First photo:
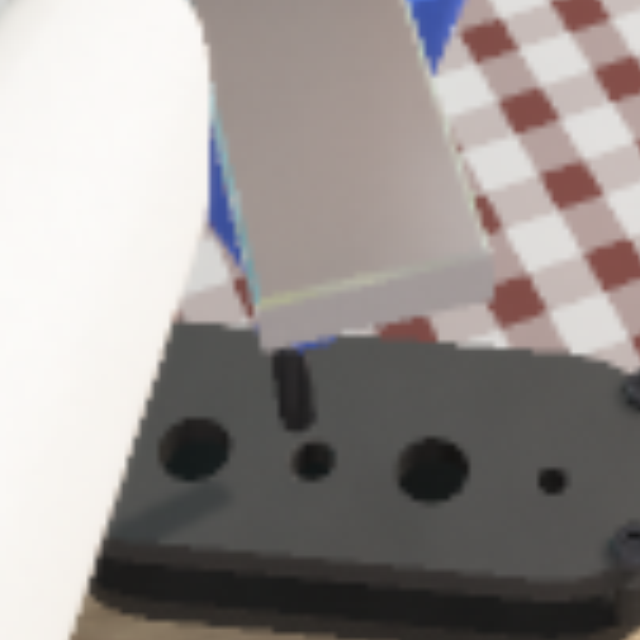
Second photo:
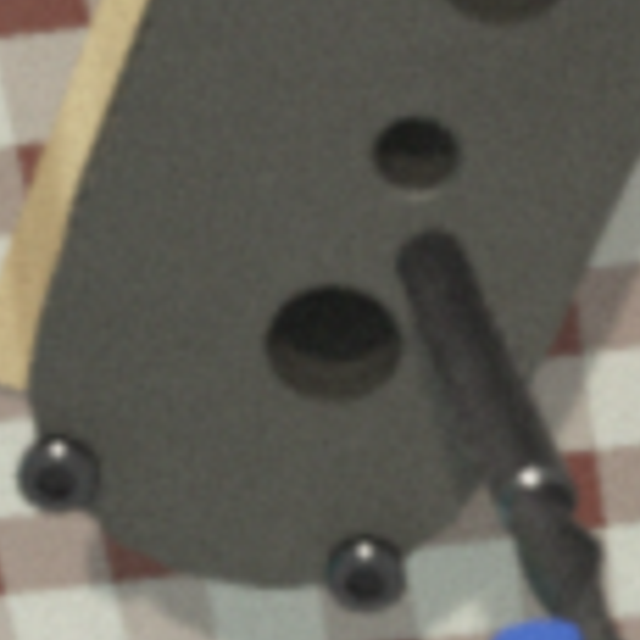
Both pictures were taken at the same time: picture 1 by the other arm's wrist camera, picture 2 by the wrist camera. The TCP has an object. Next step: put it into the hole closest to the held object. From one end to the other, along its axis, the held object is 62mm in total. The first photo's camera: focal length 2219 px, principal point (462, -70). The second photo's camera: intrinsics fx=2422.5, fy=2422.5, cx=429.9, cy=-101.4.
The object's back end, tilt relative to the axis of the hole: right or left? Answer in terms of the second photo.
Right

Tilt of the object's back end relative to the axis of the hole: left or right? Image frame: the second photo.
Right

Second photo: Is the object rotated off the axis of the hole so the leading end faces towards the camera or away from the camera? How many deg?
1° towards

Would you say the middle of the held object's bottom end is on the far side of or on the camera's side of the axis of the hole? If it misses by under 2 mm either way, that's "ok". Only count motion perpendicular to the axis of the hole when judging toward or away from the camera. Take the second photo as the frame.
ok

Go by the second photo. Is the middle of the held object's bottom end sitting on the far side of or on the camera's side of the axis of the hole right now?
Far side
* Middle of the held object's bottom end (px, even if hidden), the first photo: (298, 416)
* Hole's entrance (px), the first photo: (312, 459)
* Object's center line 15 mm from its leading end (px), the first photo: (292, 374)
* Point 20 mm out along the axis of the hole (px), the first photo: (299, 374)
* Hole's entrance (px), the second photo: (416, 158)
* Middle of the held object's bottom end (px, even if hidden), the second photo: (428, 257)
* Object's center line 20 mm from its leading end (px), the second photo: (505, 428)
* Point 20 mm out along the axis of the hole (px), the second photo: (414, 307)
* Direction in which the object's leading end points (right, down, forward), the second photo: [-0.23, -0.37, 0.90]
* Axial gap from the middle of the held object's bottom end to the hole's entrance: 12.0 mm
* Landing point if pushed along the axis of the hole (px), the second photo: (428, 171)
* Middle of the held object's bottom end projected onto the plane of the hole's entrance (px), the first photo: (306, 466)

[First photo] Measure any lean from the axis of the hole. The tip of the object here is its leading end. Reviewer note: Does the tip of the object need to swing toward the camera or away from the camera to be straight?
The tip needs to swing 13° toward the camera.
